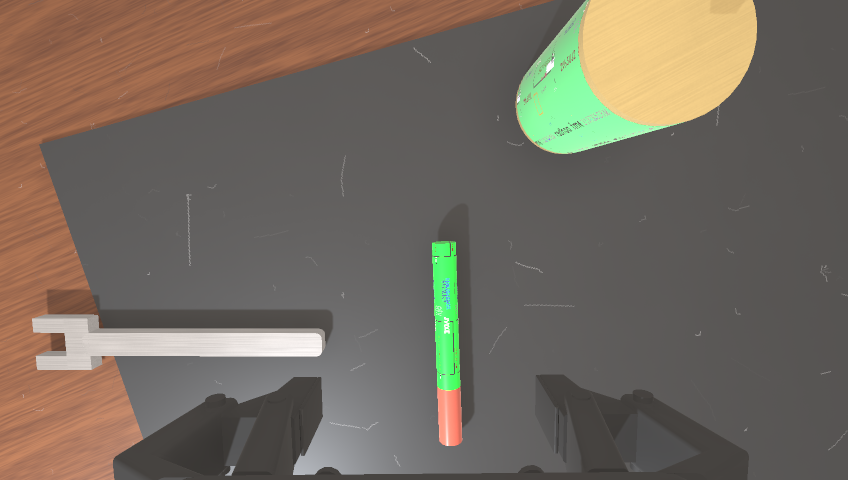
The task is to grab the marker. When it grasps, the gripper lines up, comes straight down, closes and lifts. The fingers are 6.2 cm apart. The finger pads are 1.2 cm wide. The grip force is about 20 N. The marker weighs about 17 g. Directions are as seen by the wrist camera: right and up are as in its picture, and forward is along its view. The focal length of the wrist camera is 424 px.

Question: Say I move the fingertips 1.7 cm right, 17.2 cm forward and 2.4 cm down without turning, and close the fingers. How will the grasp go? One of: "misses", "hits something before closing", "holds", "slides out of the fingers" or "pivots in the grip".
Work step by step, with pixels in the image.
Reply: Open fingertips: (405, 339) and (494, 338)
Their height above the table: 0.4 cm
Way in: clear.
The fingers overlap it by 1.2 cm from their tips.
Width at the pads: 1.5 cm
Once gripped, the pads press on it head-on.
Weight: about 17 g
Center of mass: (447, 343), 0.2 cm horizontally from the middle of where it's gripped
The pads can hold that.
Answer: holds
